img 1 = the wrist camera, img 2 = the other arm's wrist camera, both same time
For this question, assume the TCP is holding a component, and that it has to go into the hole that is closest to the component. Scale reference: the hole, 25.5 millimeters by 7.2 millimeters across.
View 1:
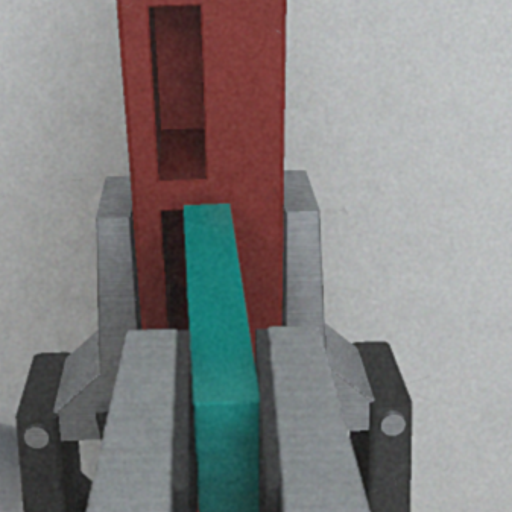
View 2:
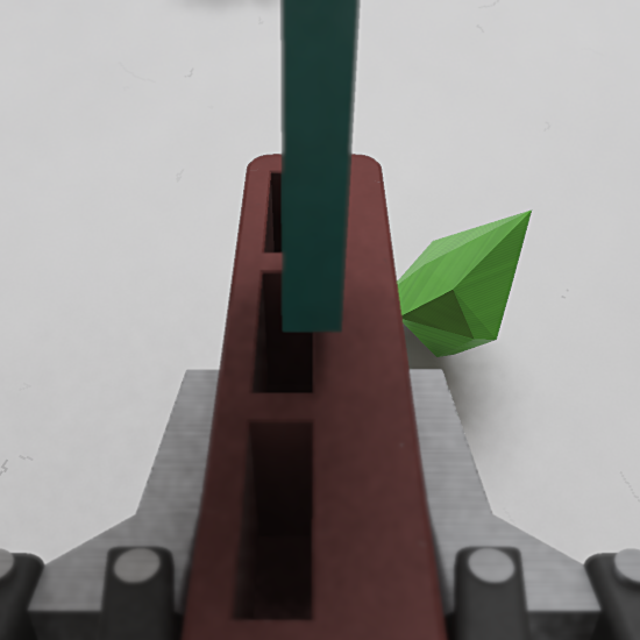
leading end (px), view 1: (209, 279)
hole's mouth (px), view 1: (187, 282)
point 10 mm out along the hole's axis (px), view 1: (187, 314)
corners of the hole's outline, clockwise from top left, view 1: (160, 211), (207, 209), (211, 348), (169, 349)
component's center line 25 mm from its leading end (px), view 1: (216, 362)
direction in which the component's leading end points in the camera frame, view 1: [-0.05, -0.54, 0.84]
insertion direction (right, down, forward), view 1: [-0.03, -0.58, 0.81]
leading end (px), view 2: (312, 276)
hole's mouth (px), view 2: (285, 325)
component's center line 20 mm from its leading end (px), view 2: (315, 119)
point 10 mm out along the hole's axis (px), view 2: (283, 259)
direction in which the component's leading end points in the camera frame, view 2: [-0.02, 0.75, 0.66]
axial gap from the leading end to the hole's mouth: 0.0053 m
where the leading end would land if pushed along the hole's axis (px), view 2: (312, 310)
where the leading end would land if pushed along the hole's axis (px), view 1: (208, 263)
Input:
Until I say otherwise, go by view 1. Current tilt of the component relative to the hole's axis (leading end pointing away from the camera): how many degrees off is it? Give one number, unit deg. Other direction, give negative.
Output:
+3
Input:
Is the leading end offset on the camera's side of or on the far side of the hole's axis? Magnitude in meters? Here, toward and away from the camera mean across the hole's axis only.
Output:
0.0034 m to the camera's side
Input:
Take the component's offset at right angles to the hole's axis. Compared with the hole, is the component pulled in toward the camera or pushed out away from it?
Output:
Pulled in
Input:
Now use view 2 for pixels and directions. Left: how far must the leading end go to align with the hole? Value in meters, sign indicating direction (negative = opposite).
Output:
+0.0036
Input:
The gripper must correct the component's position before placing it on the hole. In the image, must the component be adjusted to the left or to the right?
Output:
To the left
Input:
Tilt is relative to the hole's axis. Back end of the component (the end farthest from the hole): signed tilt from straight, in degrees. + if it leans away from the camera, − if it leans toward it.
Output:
3°
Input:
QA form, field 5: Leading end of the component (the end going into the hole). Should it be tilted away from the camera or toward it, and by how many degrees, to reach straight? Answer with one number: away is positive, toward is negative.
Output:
3°
